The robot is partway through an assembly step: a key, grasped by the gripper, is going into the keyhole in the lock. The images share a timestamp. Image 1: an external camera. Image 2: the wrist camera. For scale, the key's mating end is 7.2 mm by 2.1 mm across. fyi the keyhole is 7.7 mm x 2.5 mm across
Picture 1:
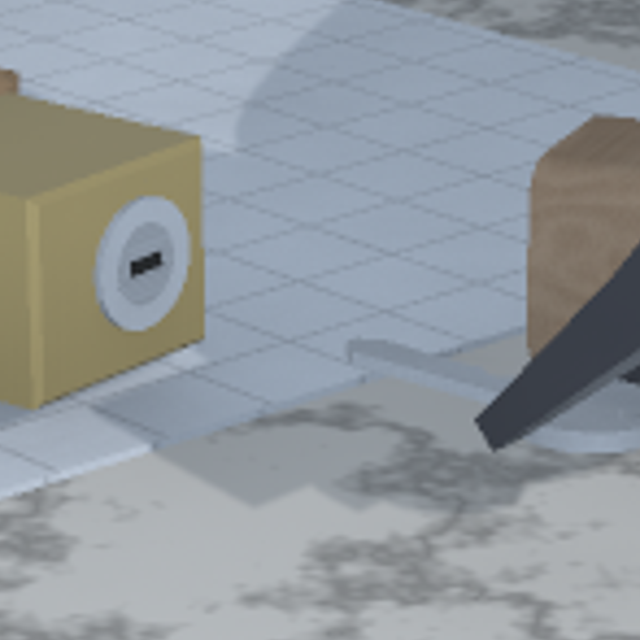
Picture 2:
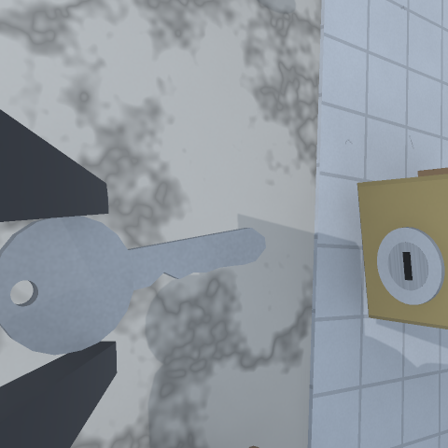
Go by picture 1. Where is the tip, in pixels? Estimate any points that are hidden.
(349, 346)
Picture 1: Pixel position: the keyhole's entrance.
(145, 264)
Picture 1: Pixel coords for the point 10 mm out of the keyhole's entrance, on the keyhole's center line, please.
(195, 276)
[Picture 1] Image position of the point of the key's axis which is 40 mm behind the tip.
(583, 413)
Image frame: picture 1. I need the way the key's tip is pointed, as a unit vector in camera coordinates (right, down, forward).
[-0.79, -0.25, 0.56]
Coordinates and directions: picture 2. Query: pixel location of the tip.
(262, 242)
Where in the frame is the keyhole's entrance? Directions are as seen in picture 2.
(407, 266)
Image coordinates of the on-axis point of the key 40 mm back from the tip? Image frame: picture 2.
(68, 282)
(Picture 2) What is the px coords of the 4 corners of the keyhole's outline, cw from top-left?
(402, 251), (410, 252), (412, 280), (404, 280)
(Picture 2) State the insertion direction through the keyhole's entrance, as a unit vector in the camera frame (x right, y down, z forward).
[0.76, -0.07, 0.65]
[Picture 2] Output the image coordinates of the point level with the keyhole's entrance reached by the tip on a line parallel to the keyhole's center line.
(406, 219)
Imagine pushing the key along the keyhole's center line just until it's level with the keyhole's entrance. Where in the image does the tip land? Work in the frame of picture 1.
(91, 279)
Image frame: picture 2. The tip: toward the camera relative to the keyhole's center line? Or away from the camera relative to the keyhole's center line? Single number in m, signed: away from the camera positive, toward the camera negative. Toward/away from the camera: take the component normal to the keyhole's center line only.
-0.0030
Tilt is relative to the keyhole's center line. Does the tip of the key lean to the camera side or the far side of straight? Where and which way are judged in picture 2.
It leans to the camera side, by 3°.
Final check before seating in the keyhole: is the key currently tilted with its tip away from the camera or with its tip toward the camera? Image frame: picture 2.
It is tilted with its tip 3° toward the camera.
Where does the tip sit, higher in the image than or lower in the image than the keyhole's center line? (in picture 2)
higher
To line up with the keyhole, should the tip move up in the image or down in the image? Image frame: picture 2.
down
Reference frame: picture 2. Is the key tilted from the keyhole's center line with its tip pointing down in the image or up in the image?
up
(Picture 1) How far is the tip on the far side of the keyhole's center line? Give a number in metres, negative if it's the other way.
-0.0118
